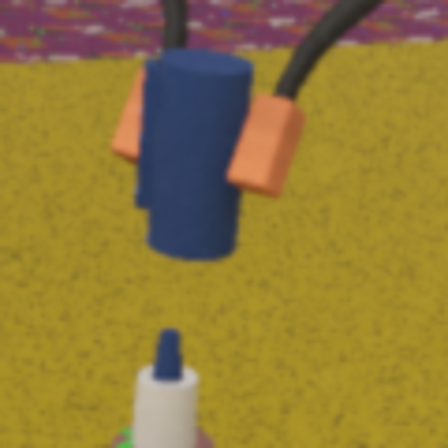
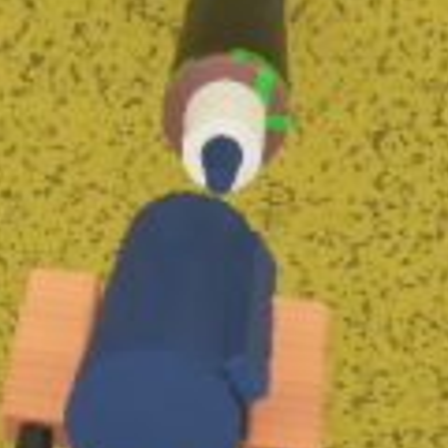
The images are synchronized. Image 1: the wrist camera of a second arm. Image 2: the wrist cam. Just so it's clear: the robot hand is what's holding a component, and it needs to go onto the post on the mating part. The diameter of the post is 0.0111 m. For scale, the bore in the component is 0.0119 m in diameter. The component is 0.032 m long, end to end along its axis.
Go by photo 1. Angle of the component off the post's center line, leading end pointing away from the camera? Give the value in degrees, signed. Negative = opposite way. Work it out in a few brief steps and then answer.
If it were straight, the component would be seen about 70° from end-on
It's seen about 68° from end-on
Its rear end leans 70 - 68 = 2° closer to the camera, so its leading end points farther from the camera
Answer: 2
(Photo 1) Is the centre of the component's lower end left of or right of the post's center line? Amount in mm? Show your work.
Leading end at x=191, y=245, post at x=170, y=331
Gap along the axis ≈ 15.8 mm
Pushed straight on, it lands at x=186, y=332
Its miss has a component of 16.5 px right
Scale that way ≈ 6.02 px/mm
Offset = 16.5 / 6.02 = 2.7 mm
Answer: Right, 2.7 mm
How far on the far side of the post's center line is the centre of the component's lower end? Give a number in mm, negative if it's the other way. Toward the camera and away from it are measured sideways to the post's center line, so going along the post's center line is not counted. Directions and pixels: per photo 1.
0.0
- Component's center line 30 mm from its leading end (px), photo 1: x=206, y=70
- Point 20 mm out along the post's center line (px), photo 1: x=176, y=220
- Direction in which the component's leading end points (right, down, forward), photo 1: [-0.16, 0.91, 0.38]
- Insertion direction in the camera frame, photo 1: [-0.13, 0.93, 0.36]
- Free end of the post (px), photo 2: x=219, y=182
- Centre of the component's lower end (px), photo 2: x=190, y=252
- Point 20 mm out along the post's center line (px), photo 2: x=211, y=262
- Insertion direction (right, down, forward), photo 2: [0.04, -0.33, 0.94]
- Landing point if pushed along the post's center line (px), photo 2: x=198, y=190
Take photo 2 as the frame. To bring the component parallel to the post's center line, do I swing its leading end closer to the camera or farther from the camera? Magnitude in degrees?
Closer, 1°
